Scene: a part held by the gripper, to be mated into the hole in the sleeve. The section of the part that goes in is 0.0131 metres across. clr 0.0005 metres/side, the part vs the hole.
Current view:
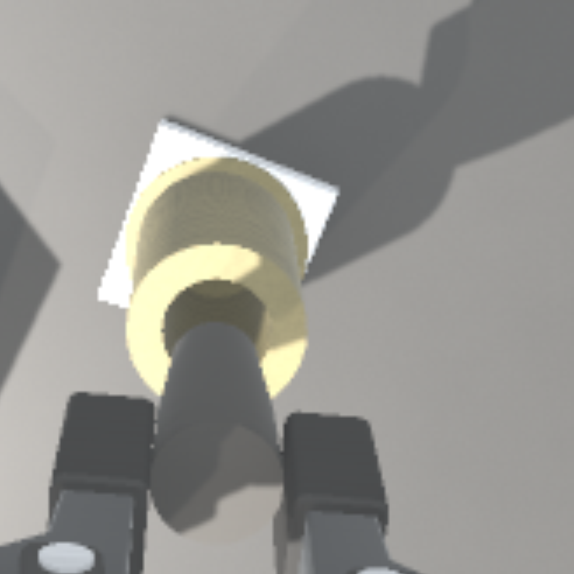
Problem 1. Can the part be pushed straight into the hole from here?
Yes. It's lined up and straight, so slide it straight in.

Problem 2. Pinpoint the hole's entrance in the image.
(217, 331)

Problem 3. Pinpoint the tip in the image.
(215, 363)

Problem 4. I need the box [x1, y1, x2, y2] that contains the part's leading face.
[171, 322, 258, 403]

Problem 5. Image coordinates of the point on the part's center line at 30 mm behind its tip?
(216, 465)

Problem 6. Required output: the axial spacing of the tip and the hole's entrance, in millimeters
10.3 mm

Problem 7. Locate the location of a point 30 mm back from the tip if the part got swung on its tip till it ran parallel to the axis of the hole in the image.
(215, 465)
